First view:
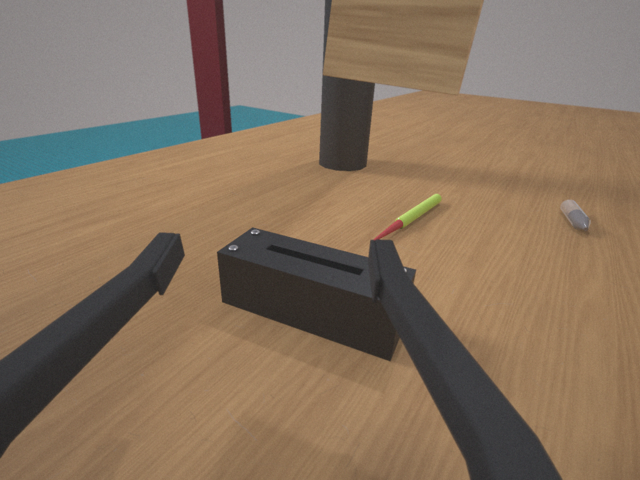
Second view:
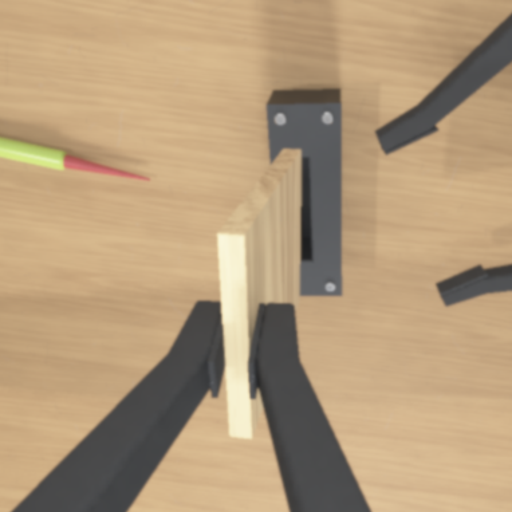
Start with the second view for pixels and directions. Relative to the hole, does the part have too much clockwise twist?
Yes.
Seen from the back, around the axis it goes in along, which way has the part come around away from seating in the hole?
Clockwise
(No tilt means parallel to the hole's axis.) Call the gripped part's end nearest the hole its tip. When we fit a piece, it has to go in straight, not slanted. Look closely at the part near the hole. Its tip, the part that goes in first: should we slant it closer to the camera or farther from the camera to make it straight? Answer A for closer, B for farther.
A
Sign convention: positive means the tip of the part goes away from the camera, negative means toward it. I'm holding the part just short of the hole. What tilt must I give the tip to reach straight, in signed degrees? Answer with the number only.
-2
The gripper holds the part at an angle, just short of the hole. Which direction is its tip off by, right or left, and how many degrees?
Right, 6 degrees
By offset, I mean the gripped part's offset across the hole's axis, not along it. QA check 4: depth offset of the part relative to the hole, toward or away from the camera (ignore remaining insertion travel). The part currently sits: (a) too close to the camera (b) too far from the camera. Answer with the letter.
a
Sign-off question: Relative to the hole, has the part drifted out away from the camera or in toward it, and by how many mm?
In toward the camera, 26 mm
